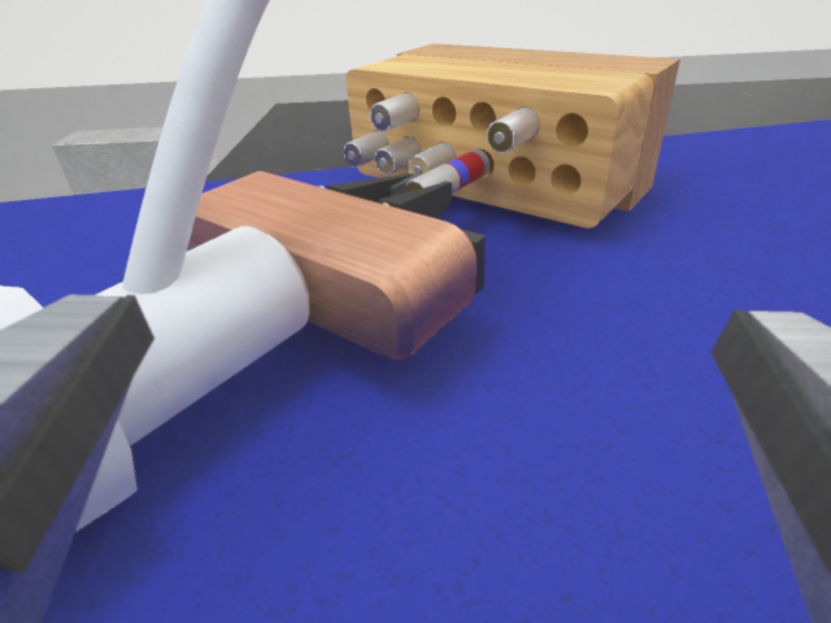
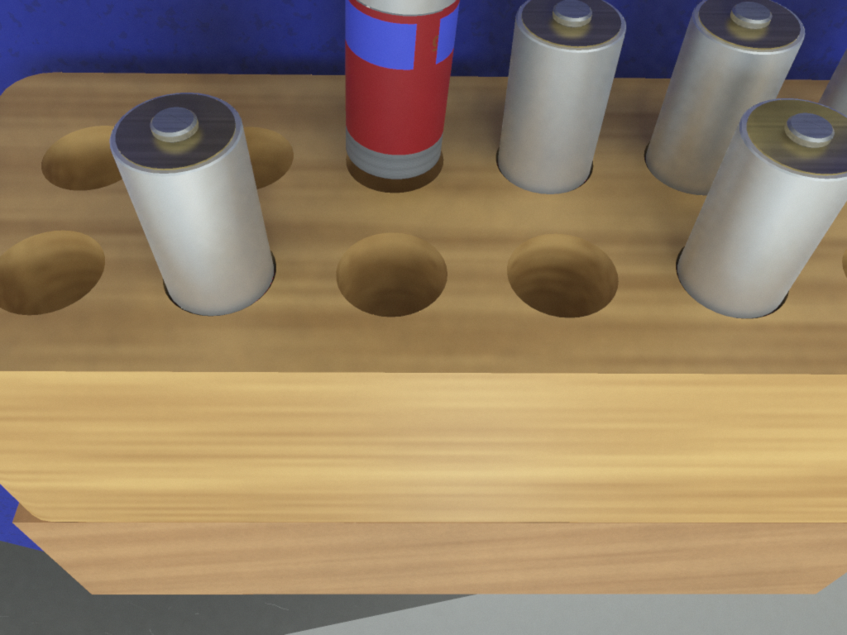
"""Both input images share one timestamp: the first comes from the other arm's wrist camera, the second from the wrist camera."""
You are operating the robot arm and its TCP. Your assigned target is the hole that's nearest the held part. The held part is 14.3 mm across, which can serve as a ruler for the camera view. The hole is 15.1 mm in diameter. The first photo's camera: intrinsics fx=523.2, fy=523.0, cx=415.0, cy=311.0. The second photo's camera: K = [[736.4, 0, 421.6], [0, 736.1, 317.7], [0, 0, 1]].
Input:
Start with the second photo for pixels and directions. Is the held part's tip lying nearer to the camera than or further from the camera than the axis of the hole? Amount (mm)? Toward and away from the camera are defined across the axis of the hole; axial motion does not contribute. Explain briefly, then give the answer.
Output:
The second photo: tip at [393, 148], hole at [394, 159]
The first photo: tip at [478, 162], hole at [481, 163]
Let g be the gap along the axis, d the offset away from the second photo's camera, and s the offset to the right in the second photo
s ≈ -0.2 mm
In the second photo it looks 1.6 mm out along the axis: 0.76 g + 0.65 d = 1.6
In the first photo it looks -1.0 mm across the axis (down is positive): 0.84 d - 0.55 s = -1.0
Solving: g = 3.2 mm, d = -1.3 mm
Final answer: 1.3 mm nearer

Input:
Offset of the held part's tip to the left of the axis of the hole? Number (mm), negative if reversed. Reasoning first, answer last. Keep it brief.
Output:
Tip at [393, 148], hole at [394, 159]
Gap along the axis ≈ 3.1 mm
Pushed straight in, it lands at [393, 164]
Its miss has a component of 1.2 px to the left
Scale that way ≈ 6.48 px/mm
Offset = 1.2 / 6.48 = 0.2 mm
Final answer: 0.2

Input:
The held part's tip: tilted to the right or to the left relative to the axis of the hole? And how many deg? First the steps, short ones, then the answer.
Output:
Tip at [393, 148]
20 mm back along its center line: [400, 26]
If it were straight, that would be at [390, 26]
The difference has a component of 10.0 px to the right
At about 7.76 px/mm, that's 10.0 / 7.76 = 1.3 mm
Its tail end leans asin(1.3 / 20) = 4° that way, so its tip points to the left
Final answer: 4° left
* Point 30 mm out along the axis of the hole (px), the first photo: [449, 182]
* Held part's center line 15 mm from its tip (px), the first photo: [461, 171]
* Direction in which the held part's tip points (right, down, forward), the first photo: [0.65, -0.47, 0.60]
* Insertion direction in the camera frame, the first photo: [0.60, -0.49, 0.63]
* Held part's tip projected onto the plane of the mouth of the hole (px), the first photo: [481, 161]

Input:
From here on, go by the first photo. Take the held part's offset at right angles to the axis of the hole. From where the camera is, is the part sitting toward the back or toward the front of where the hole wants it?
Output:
front

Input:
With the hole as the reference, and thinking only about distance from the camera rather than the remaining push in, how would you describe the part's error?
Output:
Closer to the camera than the target
